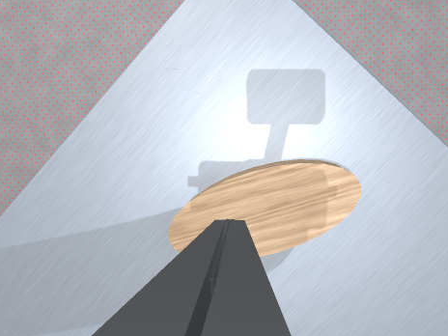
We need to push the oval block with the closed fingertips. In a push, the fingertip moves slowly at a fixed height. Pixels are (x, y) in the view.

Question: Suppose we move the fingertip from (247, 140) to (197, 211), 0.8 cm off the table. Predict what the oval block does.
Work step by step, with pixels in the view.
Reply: In the view, it goes mostly down.
The center of mass is at (263, 208).
The push's line passes left of the center of mass.
Pushing down, left of the center of mass, turns it counterclockwise.
Answer: It slides, and turns counterclockwise by about 20° (seen from above).
